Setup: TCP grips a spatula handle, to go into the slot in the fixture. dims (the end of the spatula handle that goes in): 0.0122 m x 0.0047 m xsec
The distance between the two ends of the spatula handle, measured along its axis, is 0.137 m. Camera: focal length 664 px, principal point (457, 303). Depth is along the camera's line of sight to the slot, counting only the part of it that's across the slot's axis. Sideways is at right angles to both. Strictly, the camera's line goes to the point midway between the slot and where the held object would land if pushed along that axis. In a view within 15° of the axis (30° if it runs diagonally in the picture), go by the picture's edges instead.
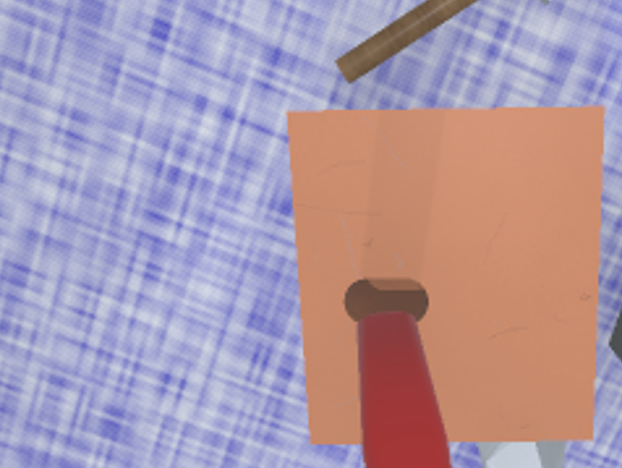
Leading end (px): (385, 318)
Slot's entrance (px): (386, 302)
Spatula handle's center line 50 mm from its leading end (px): (406, 452)
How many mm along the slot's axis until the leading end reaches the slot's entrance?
Can't tell exactly from nearly end-on: about 0 to 4 mm. A side view would help.
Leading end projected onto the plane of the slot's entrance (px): (386, 317)
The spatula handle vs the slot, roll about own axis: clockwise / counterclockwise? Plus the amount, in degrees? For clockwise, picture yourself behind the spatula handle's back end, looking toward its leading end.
Counterclockwise, 3 deg
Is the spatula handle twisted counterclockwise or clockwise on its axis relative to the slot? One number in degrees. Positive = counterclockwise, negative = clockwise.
3
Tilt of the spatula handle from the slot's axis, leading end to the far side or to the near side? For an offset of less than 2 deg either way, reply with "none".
Near side
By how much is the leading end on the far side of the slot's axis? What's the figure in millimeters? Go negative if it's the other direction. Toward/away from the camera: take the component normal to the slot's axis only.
3.0
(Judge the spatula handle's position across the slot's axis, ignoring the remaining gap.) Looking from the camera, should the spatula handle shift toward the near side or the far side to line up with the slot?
Near side
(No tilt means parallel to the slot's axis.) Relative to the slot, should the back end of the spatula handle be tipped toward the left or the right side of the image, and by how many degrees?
Toward the left side, 11 degrees
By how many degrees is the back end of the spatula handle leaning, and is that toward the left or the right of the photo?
11°, toward the right.
